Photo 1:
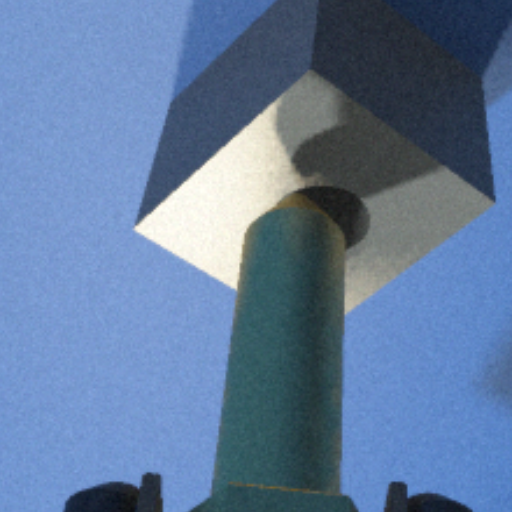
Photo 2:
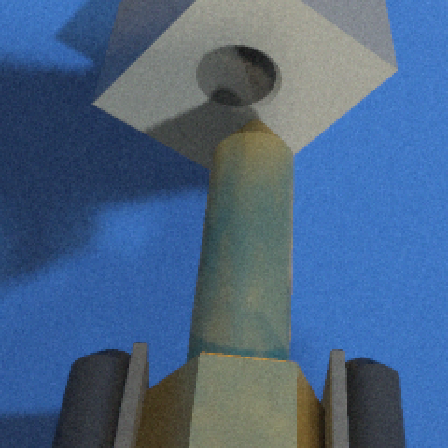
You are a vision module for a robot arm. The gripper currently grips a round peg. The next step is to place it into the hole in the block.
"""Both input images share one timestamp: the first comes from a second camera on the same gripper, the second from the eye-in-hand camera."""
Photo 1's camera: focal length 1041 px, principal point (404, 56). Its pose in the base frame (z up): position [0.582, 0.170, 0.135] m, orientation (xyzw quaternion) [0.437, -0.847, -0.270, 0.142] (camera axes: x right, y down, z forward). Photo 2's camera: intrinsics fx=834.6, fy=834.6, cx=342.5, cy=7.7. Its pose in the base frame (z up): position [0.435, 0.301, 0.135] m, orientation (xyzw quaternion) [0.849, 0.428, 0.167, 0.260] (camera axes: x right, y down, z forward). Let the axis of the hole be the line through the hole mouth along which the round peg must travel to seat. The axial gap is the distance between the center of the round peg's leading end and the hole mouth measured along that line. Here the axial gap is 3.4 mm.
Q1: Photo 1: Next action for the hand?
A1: Shift the round peg 0.38 cm to the right and 0.72 cm away from the viewer. Then guide it straight in.
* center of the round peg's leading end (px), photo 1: (297, 201)
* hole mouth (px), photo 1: (323, 224)
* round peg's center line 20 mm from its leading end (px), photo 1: (288, 318)
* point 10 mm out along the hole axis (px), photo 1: (318, 278)
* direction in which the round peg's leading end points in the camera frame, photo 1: [-0.03, -0.58, 0.81]
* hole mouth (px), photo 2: (236, 80)
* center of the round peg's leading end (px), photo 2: (256, 126)
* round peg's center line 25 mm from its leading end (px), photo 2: (246, 248)
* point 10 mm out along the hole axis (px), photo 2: (233, 122)
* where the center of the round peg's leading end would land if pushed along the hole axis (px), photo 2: (256, 113)
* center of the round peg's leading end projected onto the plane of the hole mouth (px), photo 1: (299, 184)
